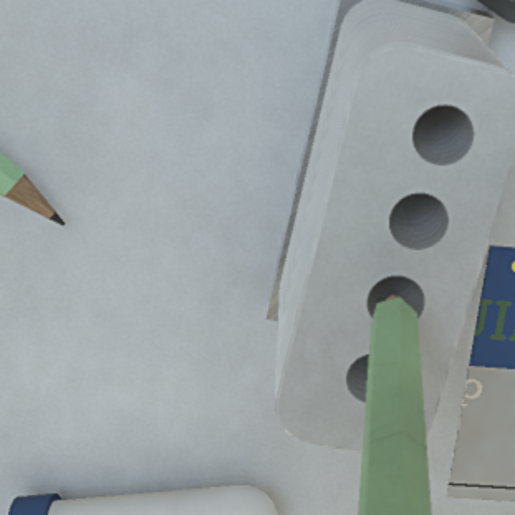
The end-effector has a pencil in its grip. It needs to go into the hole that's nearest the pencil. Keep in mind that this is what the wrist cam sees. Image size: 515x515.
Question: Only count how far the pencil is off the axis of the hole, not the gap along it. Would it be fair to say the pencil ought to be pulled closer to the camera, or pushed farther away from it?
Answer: pushed
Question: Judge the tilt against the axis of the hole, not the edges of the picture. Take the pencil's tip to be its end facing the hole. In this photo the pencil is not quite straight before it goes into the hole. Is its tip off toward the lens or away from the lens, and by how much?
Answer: Away from the lens, 8°
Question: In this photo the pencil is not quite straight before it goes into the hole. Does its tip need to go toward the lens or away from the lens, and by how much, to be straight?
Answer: Toward the lens, 8°
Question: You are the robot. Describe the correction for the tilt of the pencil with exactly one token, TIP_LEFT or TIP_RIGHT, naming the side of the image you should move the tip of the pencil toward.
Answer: TIP_LEFT
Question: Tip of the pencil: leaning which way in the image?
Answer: Right
